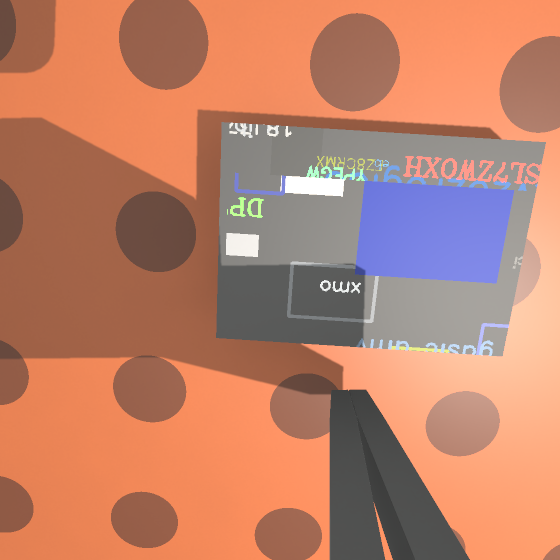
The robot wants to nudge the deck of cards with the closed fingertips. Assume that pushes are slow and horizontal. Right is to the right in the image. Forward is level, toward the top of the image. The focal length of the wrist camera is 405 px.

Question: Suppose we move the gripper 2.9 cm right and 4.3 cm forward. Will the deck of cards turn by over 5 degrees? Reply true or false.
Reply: true
